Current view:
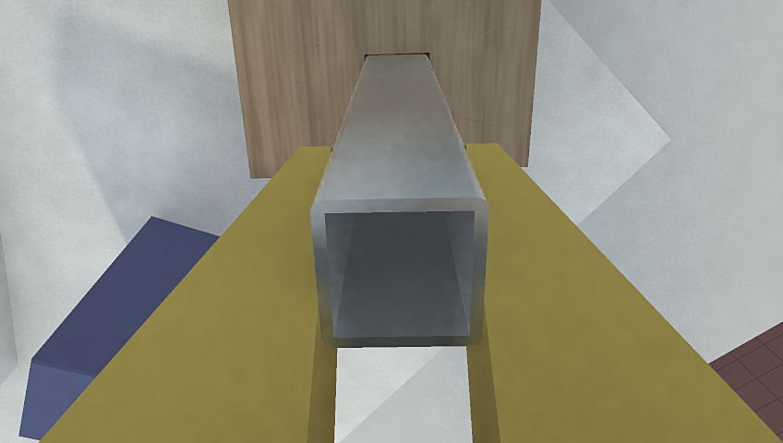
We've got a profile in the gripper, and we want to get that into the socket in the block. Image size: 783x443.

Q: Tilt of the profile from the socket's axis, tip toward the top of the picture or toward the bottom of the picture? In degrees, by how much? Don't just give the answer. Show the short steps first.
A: Tip at [397, 86]
50 mm back along its center line: [397, 124]
If it were straight, that would be at [414, 122]
The difference has a component of 1.6 px toward the bottom of the picture
At about 4.1 px/mm, that's 1.6 / 4.1 = 0.4 mm
Its tail end leans asin(0.4 / 50) = 0° that way
Answer: 0 degrees

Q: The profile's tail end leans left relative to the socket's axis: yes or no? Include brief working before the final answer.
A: Tip at [397, 86]
50 mm back along its center line: [397, 124]
If it were straight, that would be at [414, 122]
The difference has a component of 16.1 px left
At about 4.14 px/mm, that's 16.1 / 4.14 = 3.9 mm
Its tail end leans asin(3.9 / 50) = 4° that way, so its tip points right
Answer: Yes

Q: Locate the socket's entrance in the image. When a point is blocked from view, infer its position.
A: [397, 87]

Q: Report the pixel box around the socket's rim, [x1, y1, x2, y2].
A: [364, 52, 429, 120]

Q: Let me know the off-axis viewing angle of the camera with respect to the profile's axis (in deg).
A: 10 degrees

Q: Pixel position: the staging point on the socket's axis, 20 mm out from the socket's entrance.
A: [403, 99]

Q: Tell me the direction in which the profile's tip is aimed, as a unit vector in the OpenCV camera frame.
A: [0.01, -0.41, 0.91]

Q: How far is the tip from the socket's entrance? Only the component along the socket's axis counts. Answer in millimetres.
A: Hard to tell from nearly end-on: about 0 to 15 mm. A look from the side would help.

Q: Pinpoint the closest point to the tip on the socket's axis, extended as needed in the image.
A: [397, 87]

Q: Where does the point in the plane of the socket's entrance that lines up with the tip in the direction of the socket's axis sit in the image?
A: [397, 86]
